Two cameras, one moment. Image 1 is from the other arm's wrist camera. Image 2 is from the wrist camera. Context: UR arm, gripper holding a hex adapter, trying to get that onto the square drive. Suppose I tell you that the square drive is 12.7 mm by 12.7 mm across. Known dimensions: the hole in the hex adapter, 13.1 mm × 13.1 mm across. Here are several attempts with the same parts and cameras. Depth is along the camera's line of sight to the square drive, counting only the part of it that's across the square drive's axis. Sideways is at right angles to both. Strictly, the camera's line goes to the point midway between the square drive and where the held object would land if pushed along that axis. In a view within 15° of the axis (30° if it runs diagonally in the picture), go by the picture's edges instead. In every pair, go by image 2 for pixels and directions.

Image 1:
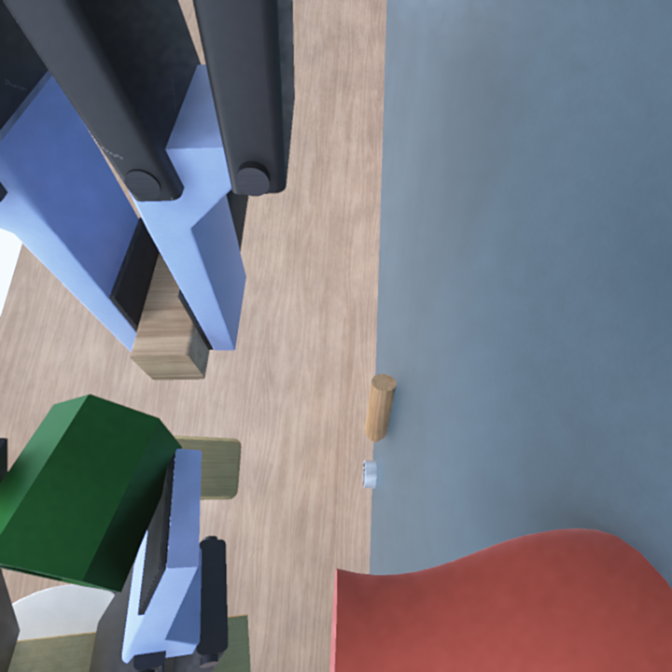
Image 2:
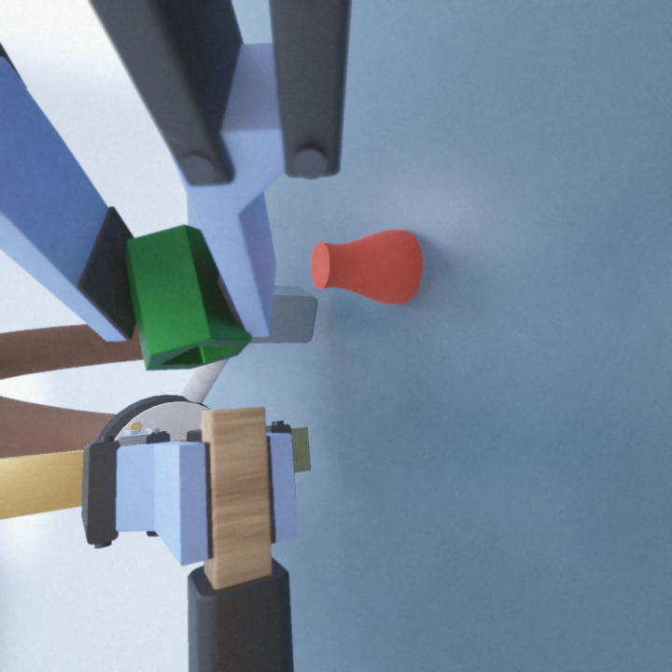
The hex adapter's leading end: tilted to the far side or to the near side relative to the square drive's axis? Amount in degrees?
near side, 6°
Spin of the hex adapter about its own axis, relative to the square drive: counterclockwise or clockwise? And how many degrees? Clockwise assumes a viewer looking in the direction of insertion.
counterclockwise, 31°
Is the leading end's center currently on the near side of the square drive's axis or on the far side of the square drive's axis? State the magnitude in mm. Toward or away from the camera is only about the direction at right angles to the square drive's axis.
near side, 1.8 mm
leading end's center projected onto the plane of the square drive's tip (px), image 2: x=200, y=411
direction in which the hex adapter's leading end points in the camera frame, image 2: [0.28, 0.94, -0.21]
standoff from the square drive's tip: 13.0 mm

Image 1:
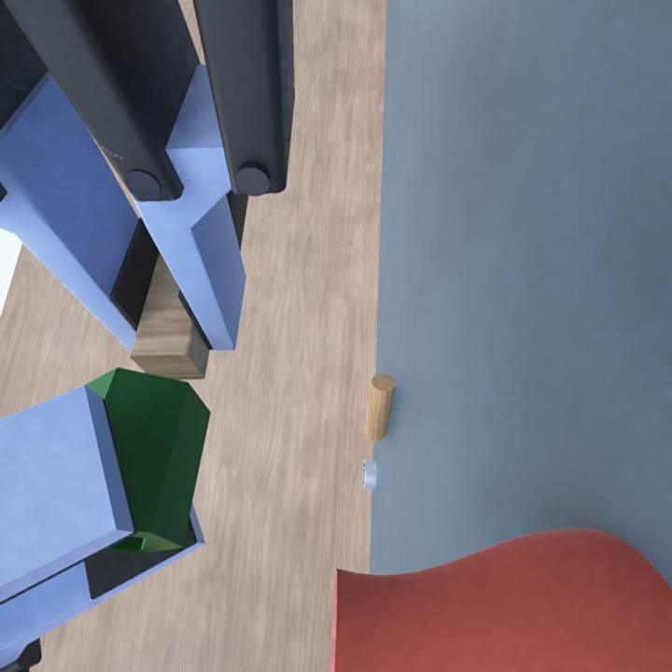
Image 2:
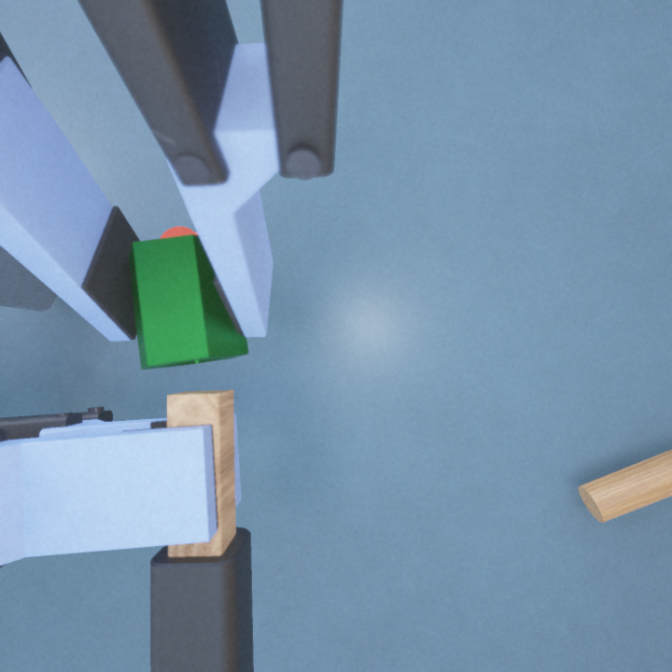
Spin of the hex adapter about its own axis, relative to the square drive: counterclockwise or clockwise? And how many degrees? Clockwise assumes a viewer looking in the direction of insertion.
clockwise, 27°
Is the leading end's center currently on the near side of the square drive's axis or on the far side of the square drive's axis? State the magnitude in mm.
near side, 2.2 mm
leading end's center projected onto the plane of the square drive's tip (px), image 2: x=195, y=393
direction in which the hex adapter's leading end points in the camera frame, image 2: [0.15, 0.99, -0.06]
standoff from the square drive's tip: 7.6 mm

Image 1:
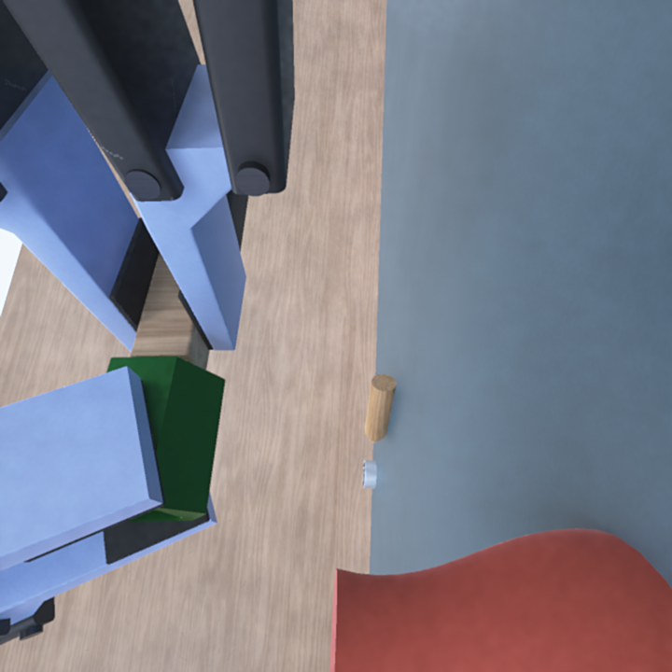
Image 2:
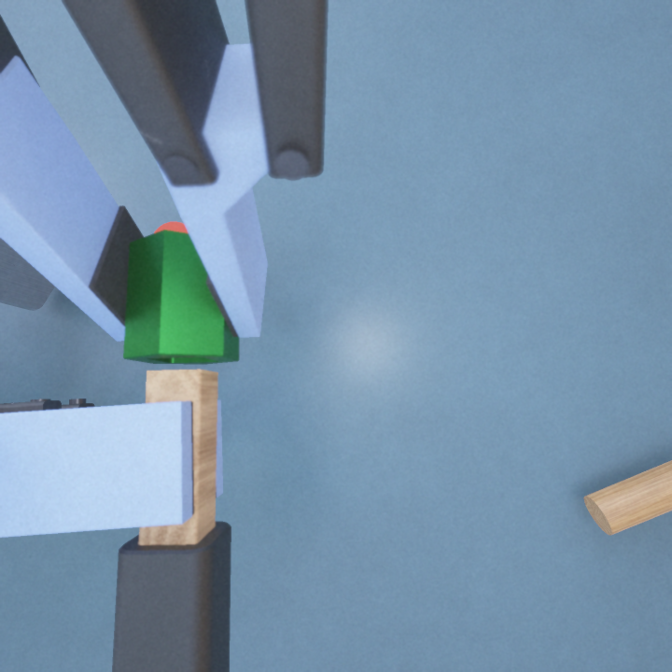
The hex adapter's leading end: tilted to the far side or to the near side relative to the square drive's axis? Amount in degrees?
0°
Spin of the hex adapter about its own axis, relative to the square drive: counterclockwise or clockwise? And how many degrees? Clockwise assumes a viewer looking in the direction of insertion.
0°
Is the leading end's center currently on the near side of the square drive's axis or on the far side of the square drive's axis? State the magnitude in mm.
0.0 mm
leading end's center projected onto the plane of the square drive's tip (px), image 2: x=184, y=371
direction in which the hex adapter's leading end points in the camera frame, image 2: [0.02, 0.99, -0.15]
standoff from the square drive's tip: 2.7 mm
